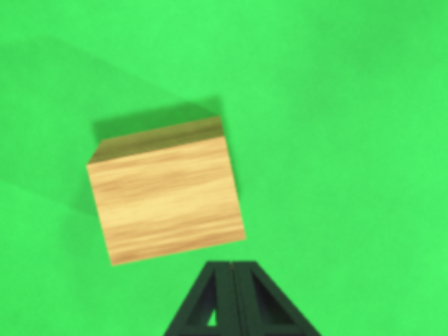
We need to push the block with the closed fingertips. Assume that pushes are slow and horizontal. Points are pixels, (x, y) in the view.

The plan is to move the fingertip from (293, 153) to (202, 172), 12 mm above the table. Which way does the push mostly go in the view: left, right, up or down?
left

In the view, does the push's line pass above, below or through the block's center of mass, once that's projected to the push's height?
Through it

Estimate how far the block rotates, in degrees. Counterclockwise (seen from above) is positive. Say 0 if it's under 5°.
0
